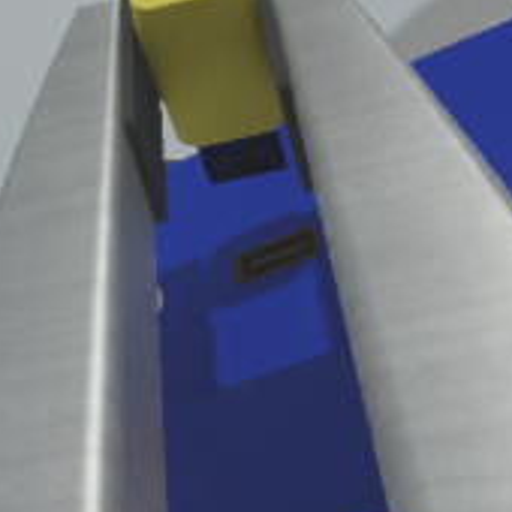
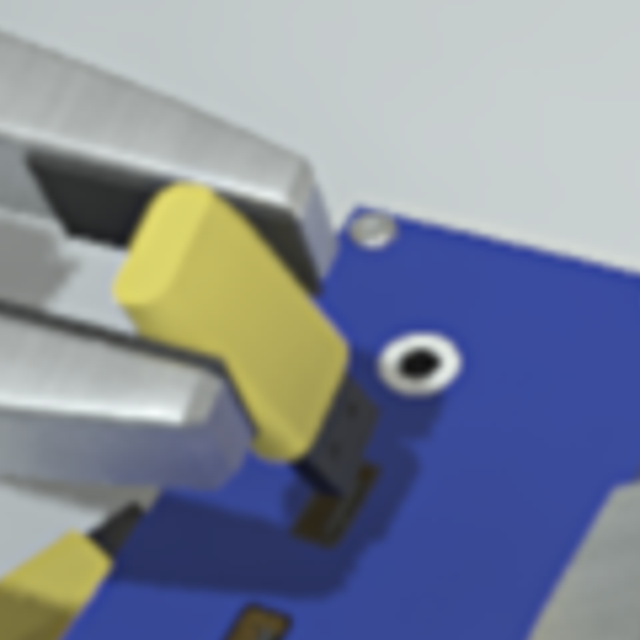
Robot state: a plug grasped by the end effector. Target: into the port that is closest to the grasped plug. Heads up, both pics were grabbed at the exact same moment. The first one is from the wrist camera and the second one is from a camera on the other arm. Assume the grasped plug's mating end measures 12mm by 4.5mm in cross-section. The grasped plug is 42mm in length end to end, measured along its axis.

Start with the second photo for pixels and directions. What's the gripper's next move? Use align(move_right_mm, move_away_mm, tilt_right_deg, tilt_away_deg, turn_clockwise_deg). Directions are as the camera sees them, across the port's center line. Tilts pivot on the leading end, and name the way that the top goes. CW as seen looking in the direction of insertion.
align(-2.8, 5.0, 21, 3, 0)
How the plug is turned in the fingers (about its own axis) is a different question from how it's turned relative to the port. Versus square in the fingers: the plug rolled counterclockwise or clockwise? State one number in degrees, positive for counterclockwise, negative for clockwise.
0
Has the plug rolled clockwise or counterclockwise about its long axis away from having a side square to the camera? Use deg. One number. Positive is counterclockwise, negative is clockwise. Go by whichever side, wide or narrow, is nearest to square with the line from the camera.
32
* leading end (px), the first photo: (246, 166)
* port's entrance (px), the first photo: (276, 255)
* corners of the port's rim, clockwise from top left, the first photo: (238, 258), (311, 229), (315, 252), (240, 281)
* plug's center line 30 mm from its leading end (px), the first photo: (204, 39)
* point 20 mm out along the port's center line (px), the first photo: (214, 165)
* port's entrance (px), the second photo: (336, 500)
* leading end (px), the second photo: (350, 453)
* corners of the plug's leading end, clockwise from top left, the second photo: (352, 408), (383, 411), (347, 499), (316, 495)
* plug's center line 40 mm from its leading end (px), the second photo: (172, 255)
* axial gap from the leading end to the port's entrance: 13.8 mm
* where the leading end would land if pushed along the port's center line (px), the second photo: (364, 526)
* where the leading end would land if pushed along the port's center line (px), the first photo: (287, 227)
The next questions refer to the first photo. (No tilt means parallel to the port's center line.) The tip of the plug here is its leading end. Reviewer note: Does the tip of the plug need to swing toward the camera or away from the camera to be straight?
The tip needs to swing 19° toward the camera.
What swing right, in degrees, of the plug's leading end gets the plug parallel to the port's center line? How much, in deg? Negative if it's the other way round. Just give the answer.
9
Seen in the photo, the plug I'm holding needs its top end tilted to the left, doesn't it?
Yes
